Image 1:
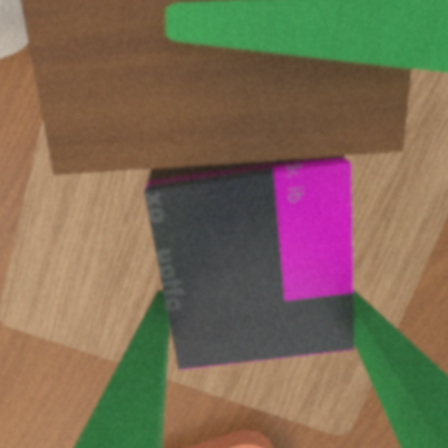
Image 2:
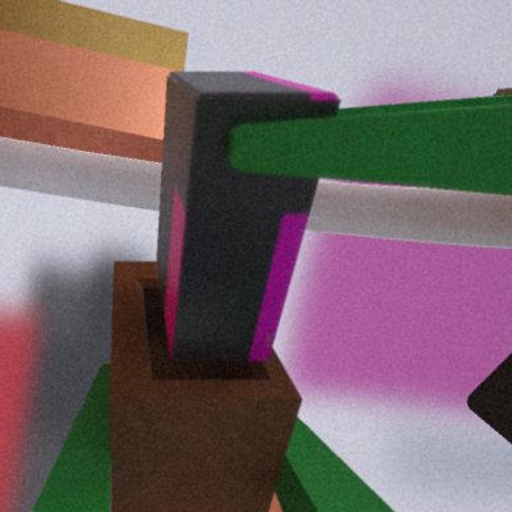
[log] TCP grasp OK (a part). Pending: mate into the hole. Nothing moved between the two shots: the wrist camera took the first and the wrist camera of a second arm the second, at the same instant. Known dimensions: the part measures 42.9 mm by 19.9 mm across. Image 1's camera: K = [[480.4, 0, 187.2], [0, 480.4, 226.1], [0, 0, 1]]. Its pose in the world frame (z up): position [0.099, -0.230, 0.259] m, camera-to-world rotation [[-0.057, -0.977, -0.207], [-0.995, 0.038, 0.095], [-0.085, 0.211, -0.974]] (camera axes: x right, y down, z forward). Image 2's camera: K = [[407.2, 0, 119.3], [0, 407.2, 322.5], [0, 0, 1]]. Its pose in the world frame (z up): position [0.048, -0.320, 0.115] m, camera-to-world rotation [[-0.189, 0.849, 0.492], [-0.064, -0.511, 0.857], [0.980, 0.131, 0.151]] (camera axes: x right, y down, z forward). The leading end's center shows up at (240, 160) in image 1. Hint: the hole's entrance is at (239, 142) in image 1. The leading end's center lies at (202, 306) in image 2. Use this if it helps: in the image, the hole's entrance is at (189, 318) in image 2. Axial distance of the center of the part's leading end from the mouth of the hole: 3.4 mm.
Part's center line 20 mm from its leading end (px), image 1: (249, 240)

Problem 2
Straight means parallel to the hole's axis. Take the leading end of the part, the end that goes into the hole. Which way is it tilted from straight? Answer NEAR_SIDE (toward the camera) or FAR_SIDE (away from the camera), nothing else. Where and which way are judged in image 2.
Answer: FAR_SIDE
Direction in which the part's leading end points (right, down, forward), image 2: [0.00, 0.82, 0.58]
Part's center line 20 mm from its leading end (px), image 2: (212, 230)
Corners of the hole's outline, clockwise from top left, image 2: (142, 281), (214, 281), (258, 373), (153, 373)

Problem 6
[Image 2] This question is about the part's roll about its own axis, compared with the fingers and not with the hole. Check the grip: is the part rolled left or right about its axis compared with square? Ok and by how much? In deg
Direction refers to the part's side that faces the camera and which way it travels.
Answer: 0 degrees
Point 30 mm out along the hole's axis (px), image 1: (242, 260)

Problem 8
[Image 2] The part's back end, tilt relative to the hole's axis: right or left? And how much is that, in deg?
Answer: 1 degree right

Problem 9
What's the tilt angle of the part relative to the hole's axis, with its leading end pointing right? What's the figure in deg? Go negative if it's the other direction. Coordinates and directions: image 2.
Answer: -1
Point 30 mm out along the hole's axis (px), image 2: (202, 198)
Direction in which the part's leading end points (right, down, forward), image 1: [-0.15, -0.91, -0.38]
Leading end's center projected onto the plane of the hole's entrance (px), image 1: (240, 145)
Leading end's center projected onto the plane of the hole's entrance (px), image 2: (200, 318)

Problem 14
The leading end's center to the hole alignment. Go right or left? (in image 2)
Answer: Left

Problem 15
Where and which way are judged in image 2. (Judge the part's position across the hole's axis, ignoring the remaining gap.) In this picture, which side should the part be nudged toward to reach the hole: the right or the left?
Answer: It should be nudged toward the left.

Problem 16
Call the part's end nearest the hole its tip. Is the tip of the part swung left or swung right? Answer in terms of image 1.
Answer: It's swung left.

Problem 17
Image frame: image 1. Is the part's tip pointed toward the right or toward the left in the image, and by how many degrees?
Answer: Toward the left, 4°
